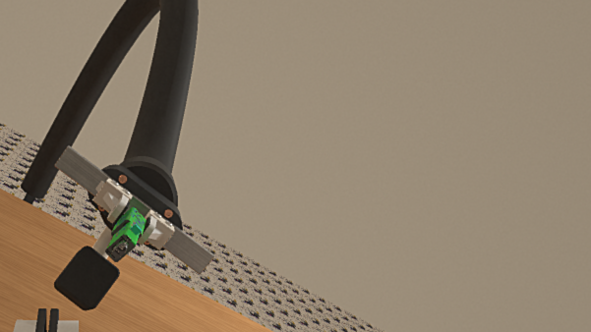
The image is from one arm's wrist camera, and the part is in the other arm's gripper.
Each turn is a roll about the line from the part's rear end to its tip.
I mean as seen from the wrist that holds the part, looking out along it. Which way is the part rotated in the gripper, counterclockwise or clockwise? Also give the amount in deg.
counterclockwise, 11°
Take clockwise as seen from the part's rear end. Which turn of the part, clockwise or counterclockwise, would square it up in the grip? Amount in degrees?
clockwise, 11°
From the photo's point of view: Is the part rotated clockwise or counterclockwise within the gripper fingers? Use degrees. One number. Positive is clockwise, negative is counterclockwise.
11
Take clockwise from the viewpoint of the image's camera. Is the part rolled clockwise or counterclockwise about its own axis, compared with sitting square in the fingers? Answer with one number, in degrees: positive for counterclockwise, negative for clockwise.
-11
